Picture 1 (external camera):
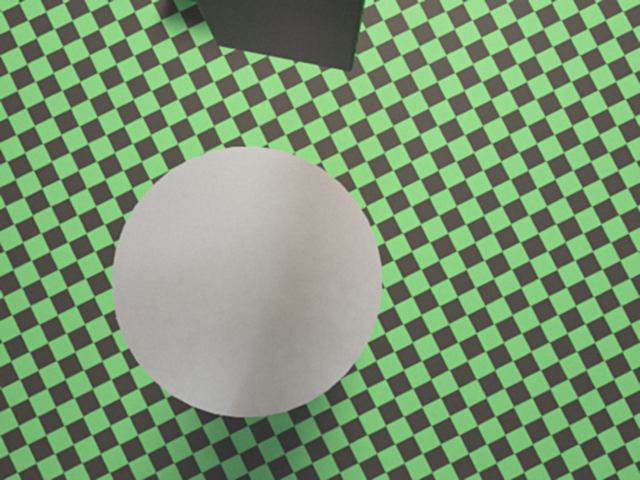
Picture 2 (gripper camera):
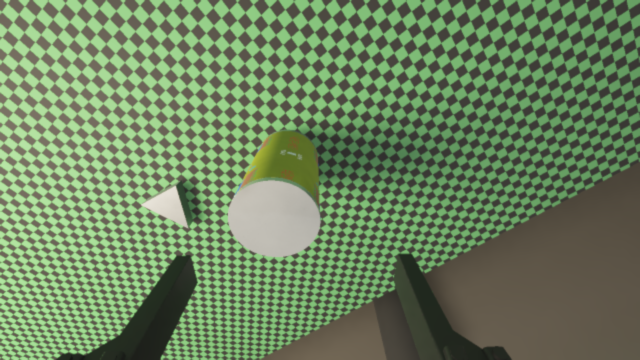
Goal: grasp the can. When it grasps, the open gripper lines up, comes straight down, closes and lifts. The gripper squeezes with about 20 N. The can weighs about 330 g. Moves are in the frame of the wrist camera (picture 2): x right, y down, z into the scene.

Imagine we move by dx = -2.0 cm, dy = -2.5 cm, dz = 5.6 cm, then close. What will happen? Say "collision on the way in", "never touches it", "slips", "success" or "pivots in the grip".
success

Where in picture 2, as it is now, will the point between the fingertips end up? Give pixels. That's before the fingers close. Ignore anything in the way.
[275, 210]

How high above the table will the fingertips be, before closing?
11.3 cm
